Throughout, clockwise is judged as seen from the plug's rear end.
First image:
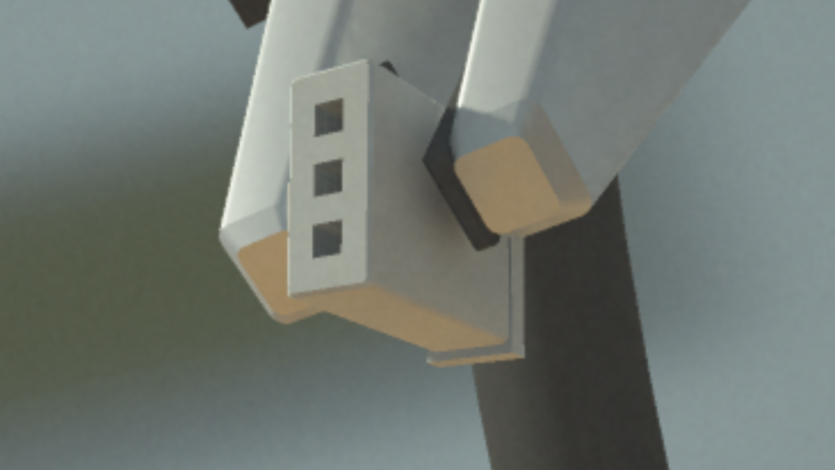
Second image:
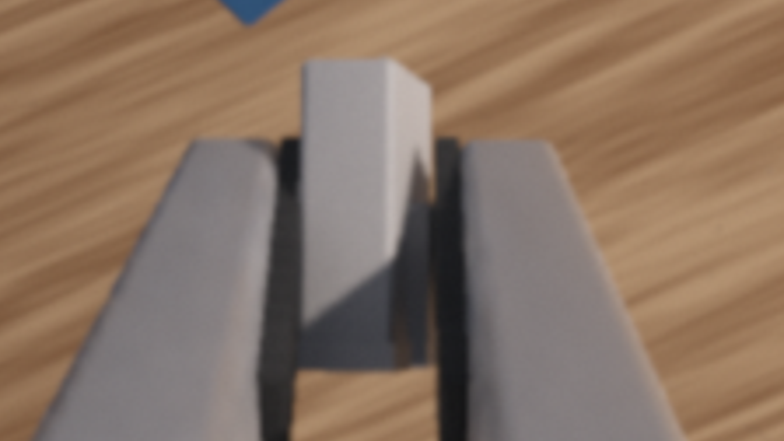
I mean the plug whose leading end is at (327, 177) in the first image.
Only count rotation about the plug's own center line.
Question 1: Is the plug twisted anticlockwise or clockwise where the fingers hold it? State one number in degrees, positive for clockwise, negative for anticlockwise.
-11
